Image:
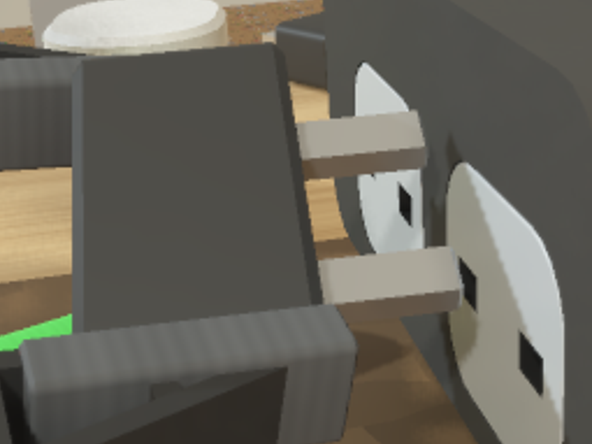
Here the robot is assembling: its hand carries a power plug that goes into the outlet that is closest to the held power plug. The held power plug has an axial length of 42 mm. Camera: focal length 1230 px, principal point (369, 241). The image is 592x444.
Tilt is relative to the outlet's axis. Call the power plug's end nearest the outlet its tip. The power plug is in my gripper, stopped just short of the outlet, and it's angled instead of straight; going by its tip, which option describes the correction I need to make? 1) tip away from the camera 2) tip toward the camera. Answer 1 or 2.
1
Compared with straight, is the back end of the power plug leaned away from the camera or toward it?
Away from the camera
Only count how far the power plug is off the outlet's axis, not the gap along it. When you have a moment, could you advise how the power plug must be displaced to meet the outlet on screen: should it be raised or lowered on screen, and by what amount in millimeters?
Lowered, 14.7 mm
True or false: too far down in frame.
False
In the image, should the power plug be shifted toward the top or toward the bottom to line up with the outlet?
Toward the bottom
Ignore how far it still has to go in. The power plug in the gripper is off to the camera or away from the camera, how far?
Away from the camera, 2.3 mm.
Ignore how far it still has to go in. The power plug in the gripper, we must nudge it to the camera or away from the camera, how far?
To the camera, 2.3 mm.
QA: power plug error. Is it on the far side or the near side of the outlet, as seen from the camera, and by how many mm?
Far side, 2.3 mm
